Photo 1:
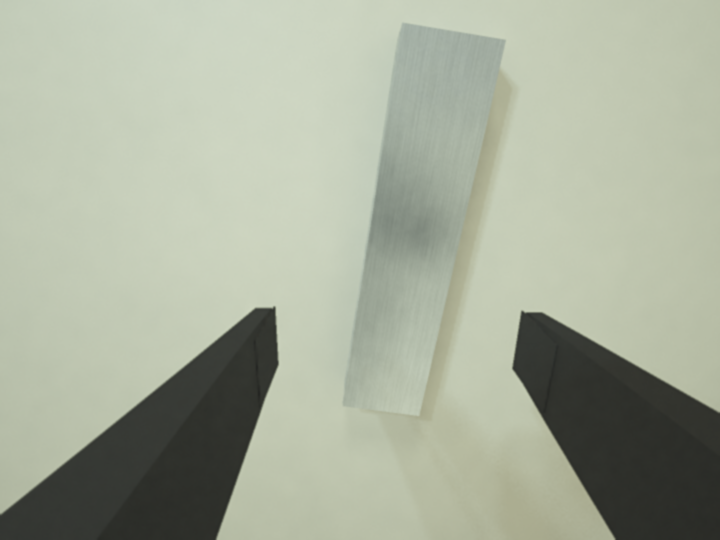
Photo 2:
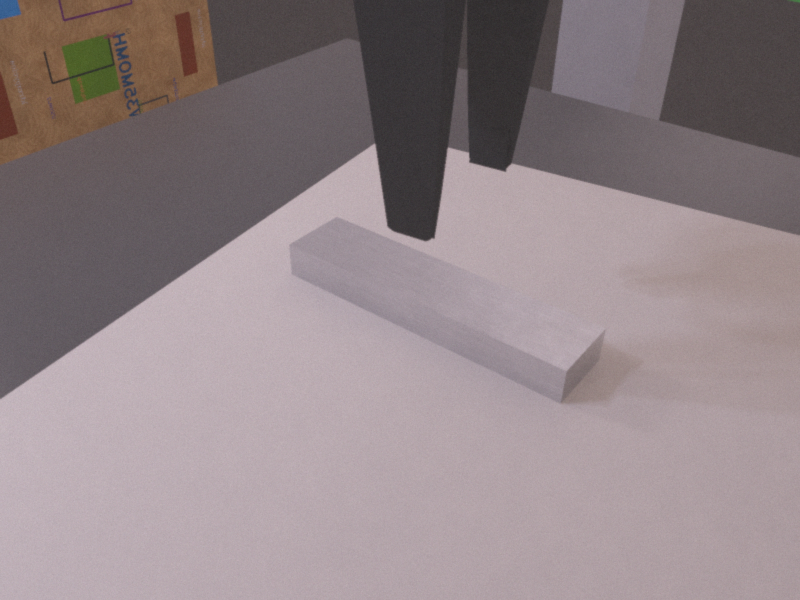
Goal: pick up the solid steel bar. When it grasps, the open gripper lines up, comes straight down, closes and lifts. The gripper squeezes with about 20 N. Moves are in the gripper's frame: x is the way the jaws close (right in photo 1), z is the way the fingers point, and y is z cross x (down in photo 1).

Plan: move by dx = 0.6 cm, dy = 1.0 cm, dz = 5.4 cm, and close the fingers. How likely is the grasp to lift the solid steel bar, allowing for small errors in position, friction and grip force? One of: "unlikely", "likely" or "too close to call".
too close to call
